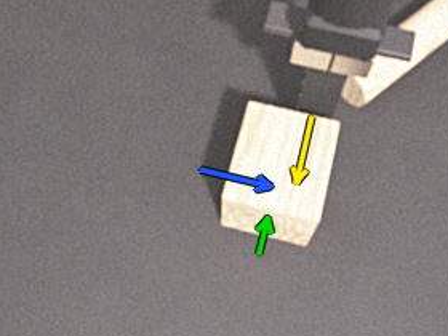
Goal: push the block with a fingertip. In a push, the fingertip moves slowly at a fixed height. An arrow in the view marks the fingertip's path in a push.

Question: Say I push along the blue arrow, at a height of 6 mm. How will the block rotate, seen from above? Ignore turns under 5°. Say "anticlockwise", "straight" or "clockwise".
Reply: straight
